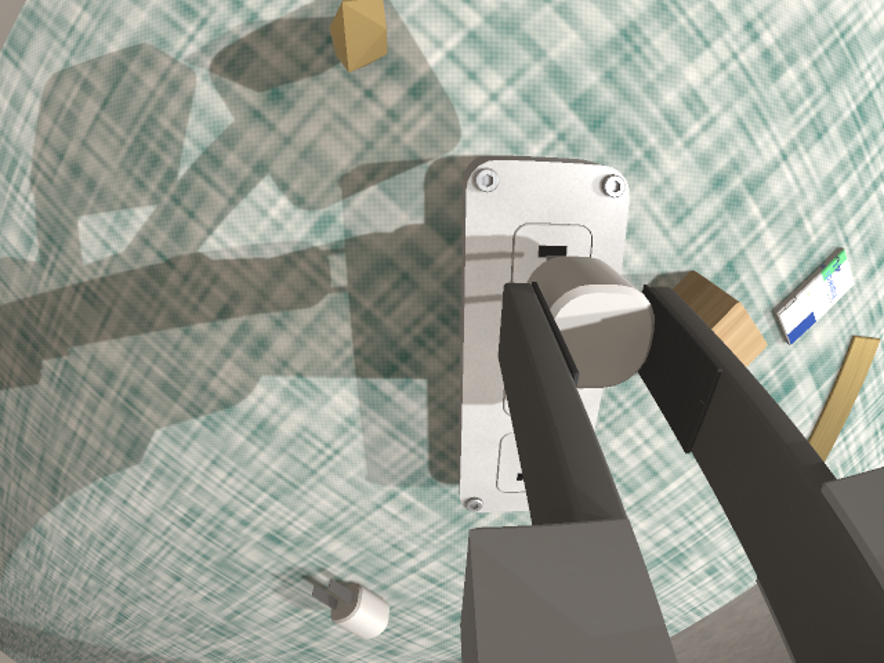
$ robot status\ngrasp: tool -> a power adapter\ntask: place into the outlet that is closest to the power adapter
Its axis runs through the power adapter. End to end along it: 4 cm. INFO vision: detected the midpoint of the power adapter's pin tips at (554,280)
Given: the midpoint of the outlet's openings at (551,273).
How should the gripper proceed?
It's lined up and straight, so push it straight in.
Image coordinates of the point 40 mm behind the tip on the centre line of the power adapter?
(601,341)
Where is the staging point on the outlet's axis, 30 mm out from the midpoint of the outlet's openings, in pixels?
(578,312)
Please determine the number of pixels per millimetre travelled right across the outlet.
3.3
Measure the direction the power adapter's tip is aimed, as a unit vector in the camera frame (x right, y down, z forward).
[-0.02, -0.41, 0.91]
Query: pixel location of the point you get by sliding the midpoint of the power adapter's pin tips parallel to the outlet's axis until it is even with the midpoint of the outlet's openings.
(550,273)
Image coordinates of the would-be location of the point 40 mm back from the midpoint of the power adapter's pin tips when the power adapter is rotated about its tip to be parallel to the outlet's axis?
(598,344)
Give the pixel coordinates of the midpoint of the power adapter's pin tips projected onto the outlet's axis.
(555,280)
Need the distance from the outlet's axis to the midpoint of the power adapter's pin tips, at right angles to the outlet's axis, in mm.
0.3 mm
